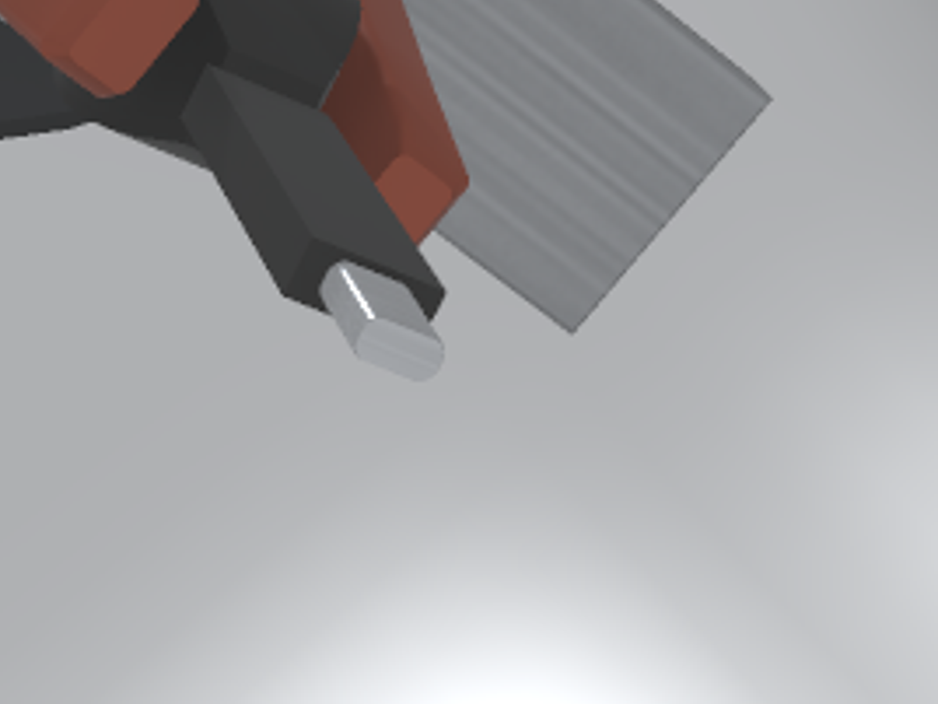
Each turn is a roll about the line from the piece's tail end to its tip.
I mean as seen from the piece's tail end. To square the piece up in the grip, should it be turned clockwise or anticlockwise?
Anticlockwise

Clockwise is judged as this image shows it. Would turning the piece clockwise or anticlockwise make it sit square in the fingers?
Clockwise
